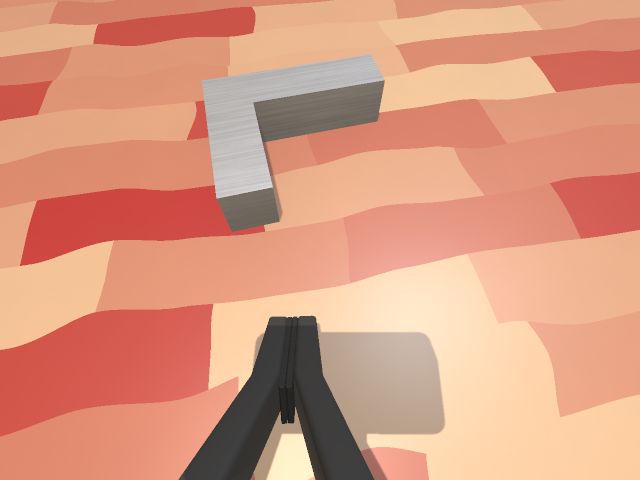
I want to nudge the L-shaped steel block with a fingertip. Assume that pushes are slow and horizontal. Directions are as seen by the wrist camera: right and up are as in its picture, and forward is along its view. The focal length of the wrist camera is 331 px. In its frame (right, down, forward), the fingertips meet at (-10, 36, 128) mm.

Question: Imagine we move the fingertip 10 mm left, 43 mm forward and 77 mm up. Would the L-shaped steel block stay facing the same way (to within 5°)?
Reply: Yes
